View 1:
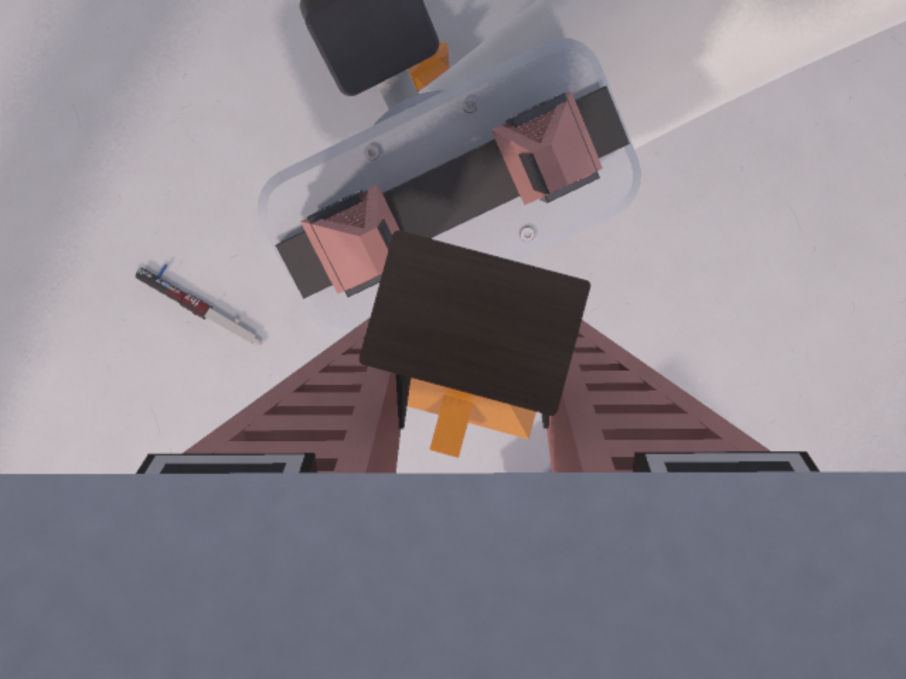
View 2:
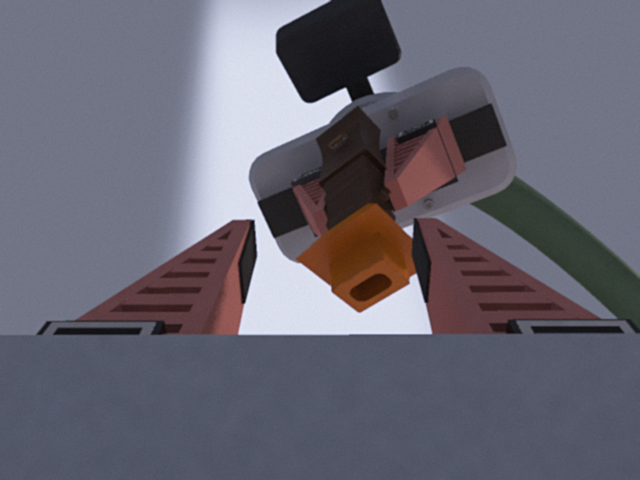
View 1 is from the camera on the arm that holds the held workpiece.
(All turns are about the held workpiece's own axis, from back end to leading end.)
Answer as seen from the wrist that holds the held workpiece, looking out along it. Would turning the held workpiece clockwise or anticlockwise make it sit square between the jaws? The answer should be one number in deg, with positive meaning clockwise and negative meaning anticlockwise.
-15
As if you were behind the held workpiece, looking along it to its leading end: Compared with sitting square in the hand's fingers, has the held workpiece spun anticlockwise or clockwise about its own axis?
Clockwise
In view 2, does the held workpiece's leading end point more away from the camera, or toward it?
Toward
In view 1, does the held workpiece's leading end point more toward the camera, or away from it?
Away
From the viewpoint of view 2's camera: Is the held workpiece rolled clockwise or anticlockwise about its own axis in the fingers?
Anticlockwise
